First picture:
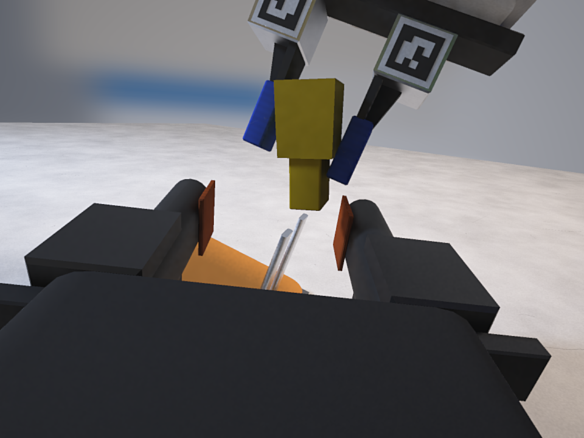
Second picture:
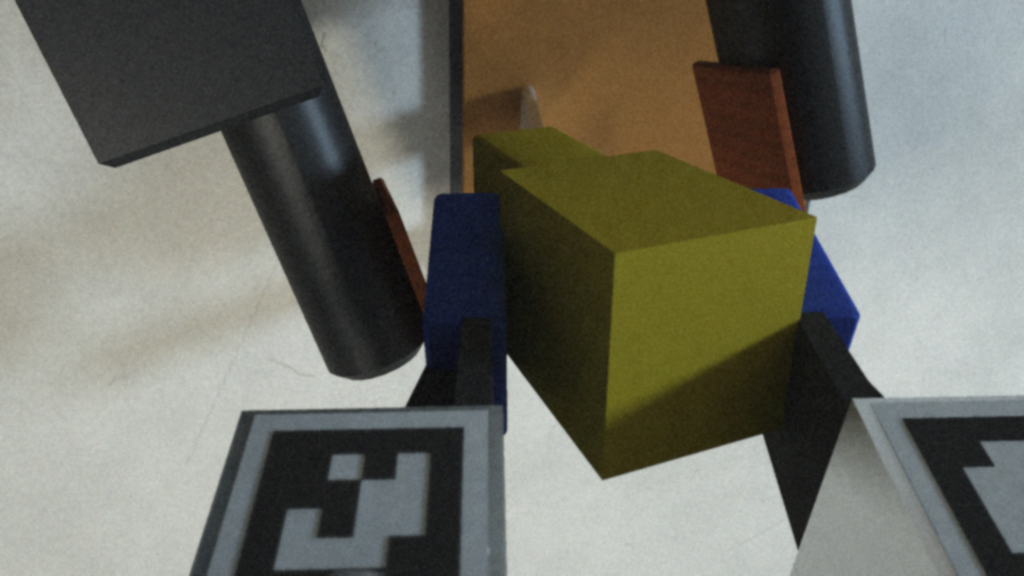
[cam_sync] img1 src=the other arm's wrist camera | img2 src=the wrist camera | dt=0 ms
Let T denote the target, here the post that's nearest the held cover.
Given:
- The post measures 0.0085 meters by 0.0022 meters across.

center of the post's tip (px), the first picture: (287, 232)
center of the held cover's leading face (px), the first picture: (310, 204)
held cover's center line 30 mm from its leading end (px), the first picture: (311, 108)
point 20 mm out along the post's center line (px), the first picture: (308, 180)
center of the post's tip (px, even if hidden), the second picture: (540, 177)
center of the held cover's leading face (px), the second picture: (514, 199)
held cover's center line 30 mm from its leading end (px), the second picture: (654, 309)
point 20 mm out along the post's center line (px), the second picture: (550, 231)
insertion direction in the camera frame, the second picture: [-0.02, -0.41, 0.91]
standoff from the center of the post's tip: 13.3 mm
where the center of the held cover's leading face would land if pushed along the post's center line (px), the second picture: (511, 167)
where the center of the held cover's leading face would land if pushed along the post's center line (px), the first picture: (296, 238)
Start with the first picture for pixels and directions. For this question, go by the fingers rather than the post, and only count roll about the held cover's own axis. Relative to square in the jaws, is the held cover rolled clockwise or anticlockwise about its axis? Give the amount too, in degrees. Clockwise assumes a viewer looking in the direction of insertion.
0°
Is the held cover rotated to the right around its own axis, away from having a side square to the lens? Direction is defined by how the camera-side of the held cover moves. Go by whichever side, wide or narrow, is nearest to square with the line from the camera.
no
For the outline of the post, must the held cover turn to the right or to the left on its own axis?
left
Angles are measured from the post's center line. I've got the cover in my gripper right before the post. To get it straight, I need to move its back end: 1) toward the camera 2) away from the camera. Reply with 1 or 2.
1
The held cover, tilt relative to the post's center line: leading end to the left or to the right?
right
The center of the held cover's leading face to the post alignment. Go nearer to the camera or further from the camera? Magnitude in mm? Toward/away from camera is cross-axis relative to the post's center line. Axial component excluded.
further, 1.8 mm
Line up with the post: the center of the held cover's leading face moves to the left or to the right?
left
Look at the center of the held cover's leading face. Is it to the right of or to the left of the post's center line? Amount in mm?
right, 3.6 mm
